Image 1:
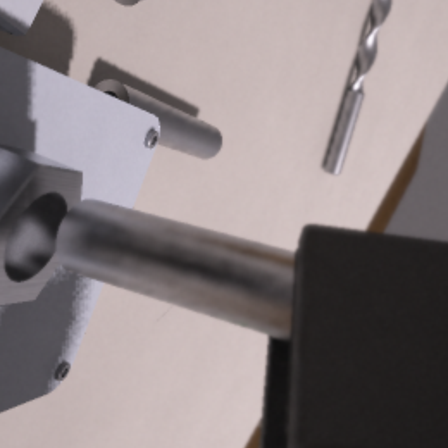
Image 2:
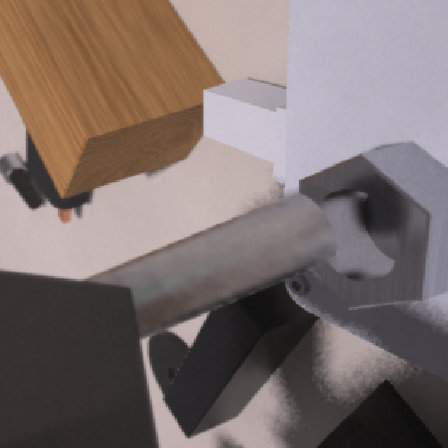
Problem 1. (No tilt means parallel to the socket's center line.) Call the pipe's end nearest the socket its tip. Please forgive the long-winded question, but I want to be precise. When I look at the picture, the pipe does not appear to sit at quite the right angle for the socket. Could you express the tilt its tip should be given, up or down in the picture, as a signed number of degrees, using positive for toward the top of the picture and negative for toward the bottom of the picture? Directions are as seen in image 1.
+5°
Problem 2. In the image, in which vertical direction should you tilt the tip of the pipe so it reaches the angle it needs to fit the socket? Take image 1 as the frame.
Up
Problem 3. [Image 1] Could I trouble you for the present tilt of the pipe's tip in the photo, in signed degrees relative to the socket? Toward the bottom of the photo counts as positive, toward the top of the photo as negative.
+5°
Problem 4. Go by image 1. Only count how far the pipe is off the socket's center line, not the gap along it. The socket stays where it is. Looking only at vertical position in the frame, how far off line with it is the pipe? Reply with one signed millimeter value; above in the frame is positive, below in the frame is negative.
+3.1 mm
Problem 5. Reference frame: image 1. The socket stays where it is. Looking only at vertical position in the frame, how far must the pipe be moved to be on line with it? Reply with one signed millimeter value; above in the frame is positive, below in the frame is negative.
-3.1 mm
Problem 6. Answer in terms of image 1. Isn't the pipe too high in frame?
Yes
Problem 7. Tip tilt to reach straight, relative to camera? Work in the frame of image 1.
13° toward the camera.
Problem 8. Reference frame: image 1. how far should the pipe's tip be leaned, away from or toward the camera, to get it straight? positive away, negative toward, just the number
-13°
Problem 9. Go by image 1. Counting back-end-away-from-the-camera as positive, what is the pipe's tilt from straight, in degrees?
-13 degrees
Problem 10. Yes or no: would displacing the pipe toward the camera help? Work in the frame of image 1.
Yes
